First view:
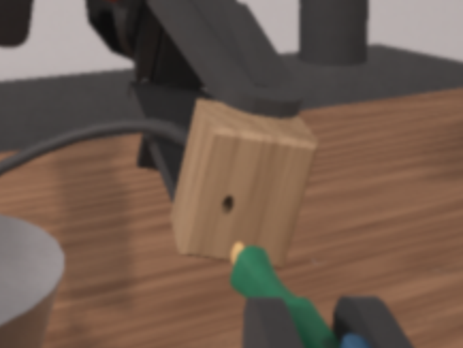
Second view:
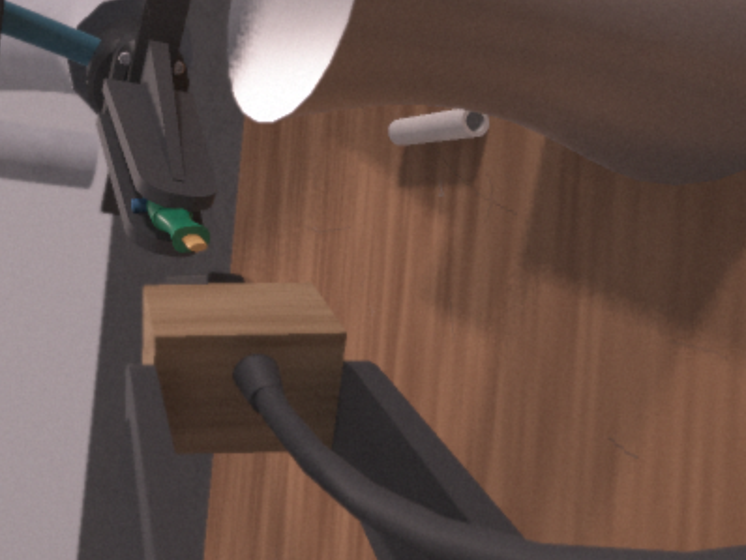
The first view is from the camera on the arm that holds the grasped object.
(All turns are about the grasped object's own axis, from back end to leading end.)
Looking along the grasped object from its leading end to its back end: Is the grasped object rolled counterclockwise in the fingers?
Yes
